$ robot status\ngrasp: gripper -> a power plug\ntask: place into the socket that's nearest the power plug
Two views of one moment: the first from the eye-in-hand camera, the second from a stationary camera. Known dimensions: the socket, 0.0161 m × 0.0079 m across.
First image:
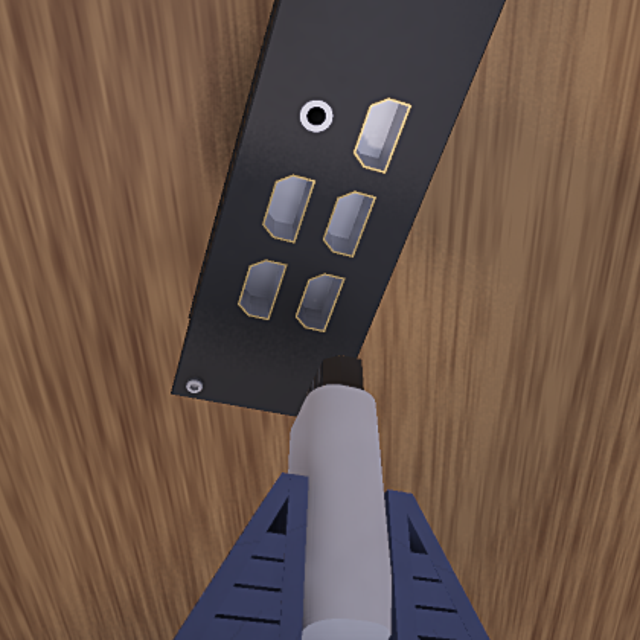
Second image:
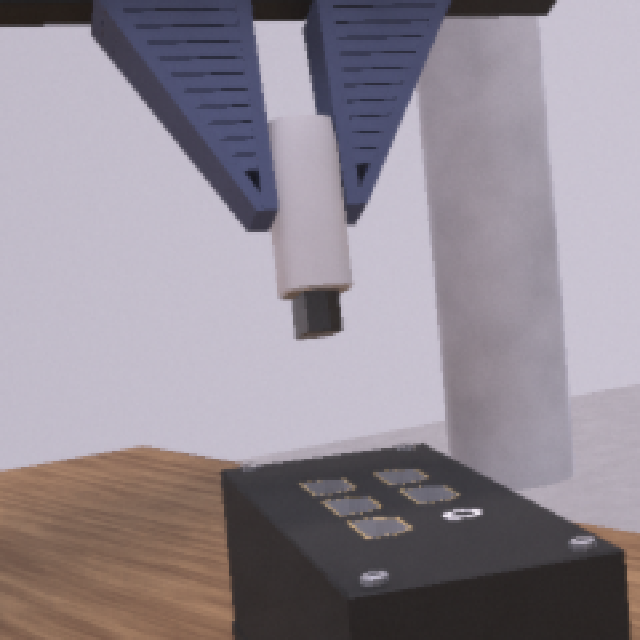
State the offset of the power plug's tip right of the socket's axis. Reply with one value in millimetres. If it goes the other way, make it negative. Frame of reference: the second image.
0.9
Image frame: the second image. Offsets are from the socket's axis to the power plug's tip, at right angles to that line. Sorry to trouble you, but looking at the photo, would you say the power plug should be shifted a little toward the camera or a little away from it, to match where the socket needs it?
away
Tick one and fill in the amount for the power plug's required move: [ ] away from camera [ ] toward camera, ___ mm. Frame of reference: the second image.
Away from camera, 3.5 mm
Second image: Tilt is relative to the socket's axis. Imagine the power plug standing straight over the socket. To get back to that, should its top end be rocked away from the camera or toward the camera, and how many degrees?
Toward the camera, 10 degrees.
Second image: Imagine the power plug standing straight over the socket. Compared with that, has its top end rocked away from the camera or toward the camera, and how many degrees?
Away from the camera, 10 degrees.
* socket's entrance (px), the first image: (318,302)
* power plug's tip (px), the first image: (331,379)
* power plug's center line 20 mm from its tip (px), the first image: (333,477)
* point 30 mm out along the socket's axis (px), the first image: (326,386)
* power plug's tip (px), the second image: (320,334)
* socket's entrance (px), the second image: (328,486)
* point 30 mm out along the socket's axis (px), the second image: (316,342)
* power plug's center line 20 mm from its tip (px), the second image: (309,237)
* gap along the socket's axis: 31.8 mm
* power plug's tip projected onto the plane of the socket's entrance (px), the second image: (333,489)
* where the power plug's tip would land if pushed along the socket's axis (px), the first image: (321,290)
